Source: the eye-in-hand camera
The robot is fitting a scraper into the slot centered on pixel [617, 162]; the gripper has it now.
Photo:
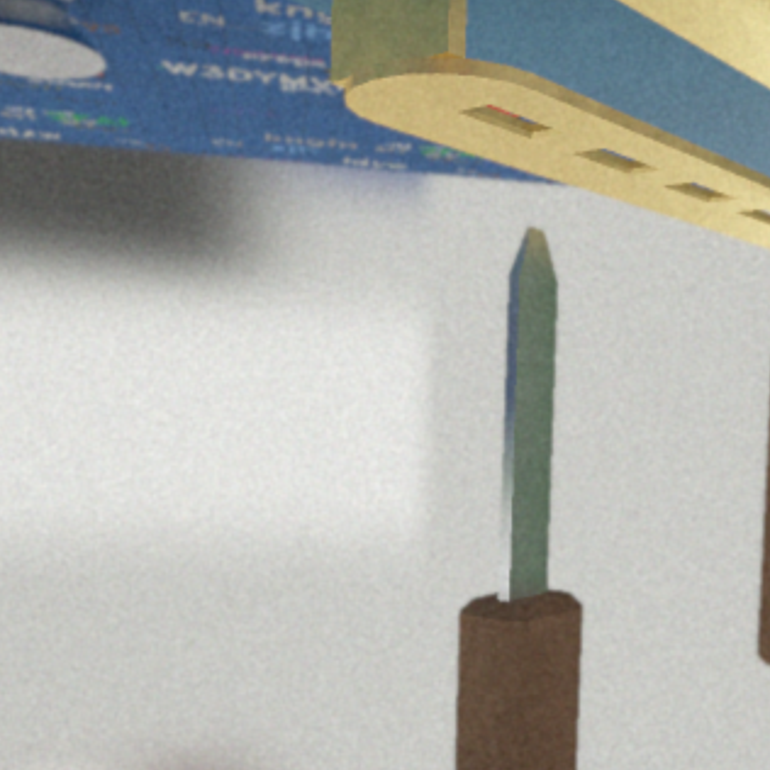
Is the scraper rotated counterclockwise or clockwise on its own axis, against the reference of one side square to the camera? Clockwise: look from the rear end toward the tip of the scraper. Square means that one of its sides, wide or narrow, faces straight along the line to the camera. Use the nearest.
Counterclockwise

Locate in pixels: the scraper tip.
(535, 228)

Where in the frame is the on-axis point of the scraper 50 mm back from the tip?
(525, 541)

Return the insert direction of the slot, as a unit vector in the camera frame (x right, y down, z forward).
[0.03, -1.00, -0.07]

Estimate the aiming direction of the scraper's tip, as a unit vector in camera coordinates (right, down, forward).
[0.03, -1.00, -0.07]

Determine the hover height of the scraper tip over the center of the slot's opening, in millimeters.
10.9 mm

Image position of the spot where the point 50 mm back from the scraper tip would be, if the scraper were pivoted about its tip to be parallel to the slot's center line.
(525, 541)

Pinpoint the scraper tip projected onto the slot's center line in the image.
(615, 231)
